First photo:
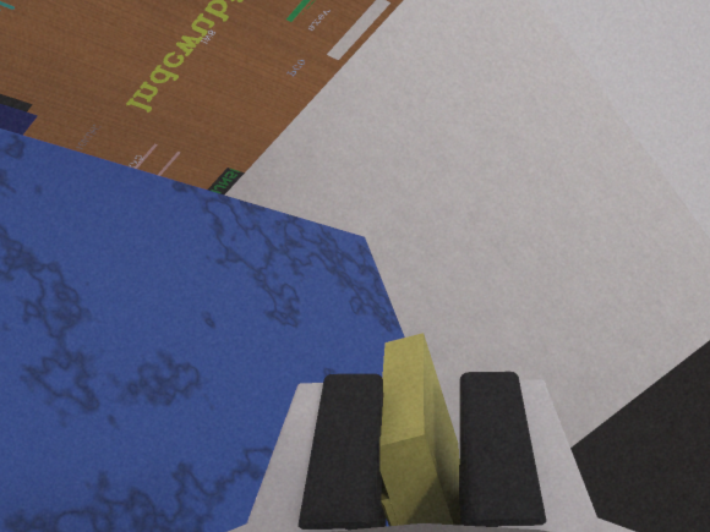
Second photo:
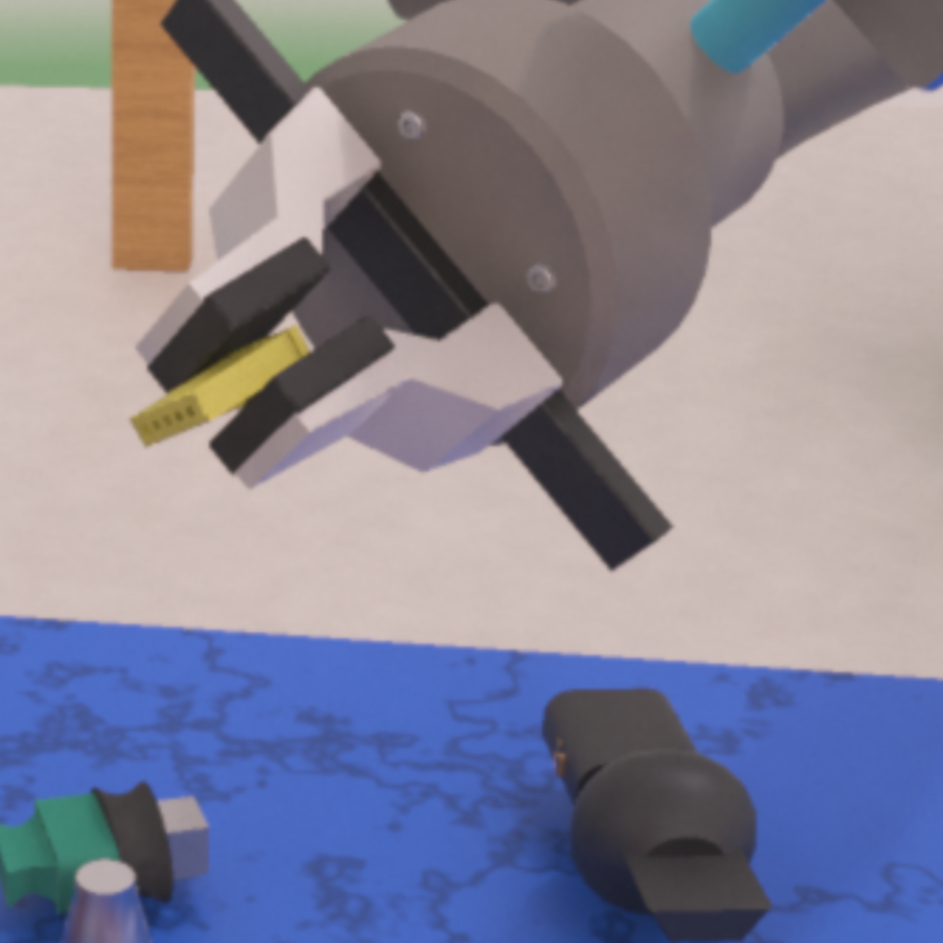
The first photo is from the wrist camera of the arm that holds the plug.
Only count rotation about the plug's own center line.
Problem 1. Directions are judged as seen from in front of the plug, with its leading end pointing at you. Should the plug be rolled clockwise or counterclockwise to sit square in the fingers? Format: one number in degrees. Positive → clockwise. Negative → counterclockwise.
-15
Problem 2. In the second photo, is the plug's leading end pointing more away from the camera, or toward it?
toward
